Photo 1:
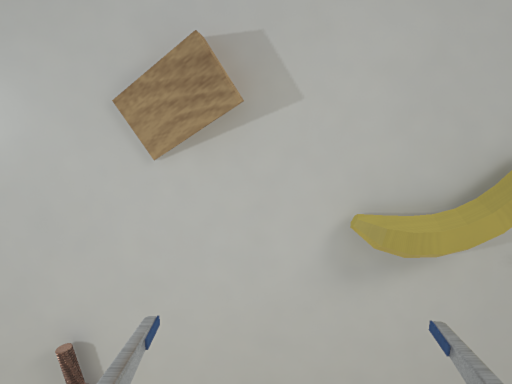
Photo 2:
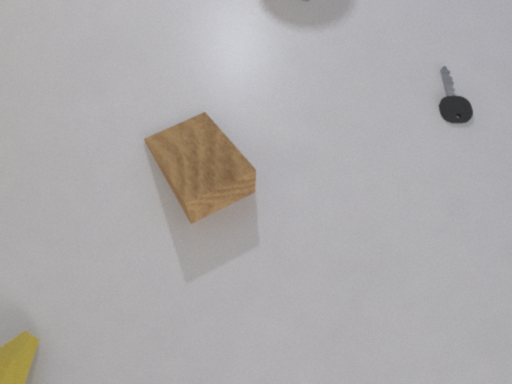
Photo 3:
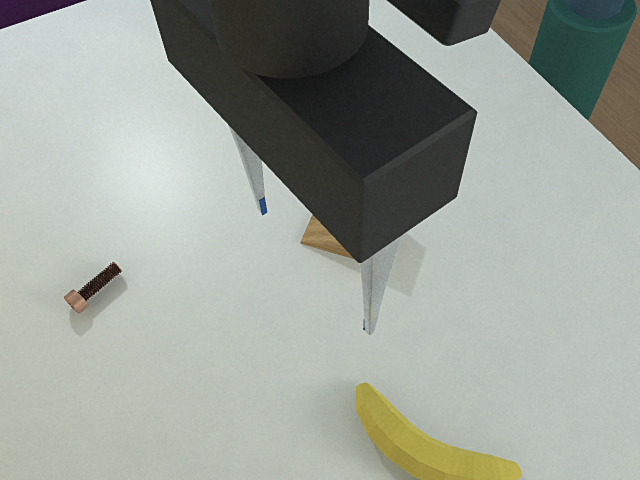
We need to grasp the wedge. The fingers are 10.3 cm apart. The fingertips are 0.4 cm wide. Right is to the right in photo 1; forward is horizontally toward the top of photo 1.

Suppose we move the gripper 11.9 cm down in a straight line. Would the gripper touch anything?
Yes
